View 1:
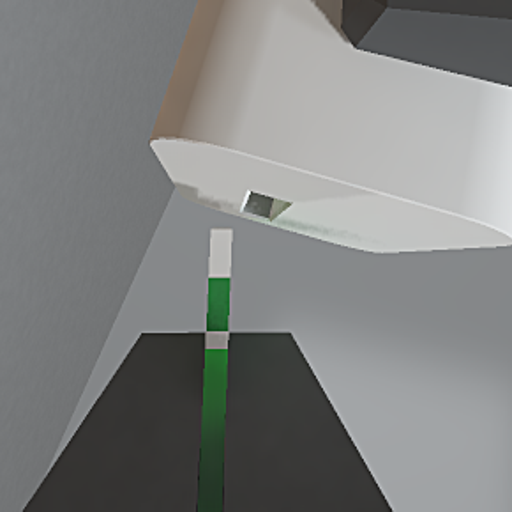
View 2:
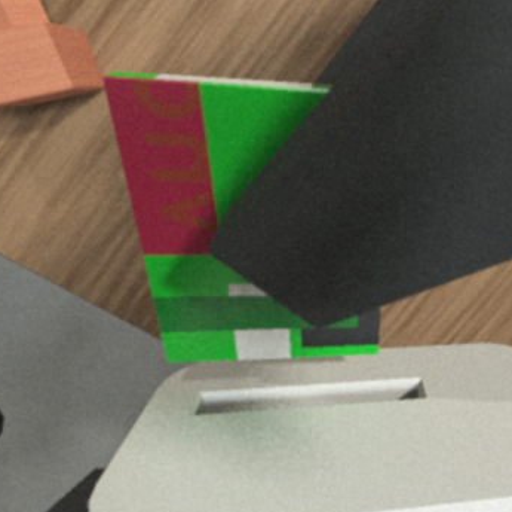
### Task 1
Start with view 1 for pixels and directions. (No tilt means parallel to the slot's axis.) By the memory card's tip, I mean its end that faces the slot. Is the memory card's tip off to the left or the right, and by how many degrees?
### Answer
The left, 14°

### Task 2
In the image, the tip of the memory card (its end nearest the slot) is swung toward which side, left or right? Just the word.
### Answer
left

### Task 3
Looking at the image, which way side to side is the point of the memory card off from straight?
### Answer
Left

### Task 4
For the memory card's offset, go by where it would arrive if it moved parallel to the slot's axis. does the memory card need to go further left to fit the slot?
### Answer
no

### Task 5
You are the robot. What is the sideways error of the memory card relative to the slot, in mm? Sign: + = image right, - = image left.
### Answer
-3.6 mm

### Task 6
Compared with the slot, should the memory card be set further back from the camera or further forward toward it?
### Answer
Further forward

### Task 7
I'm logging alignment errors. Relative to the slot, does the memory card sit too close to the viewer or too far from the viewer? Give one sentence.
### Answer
It sits too far from the viewer.
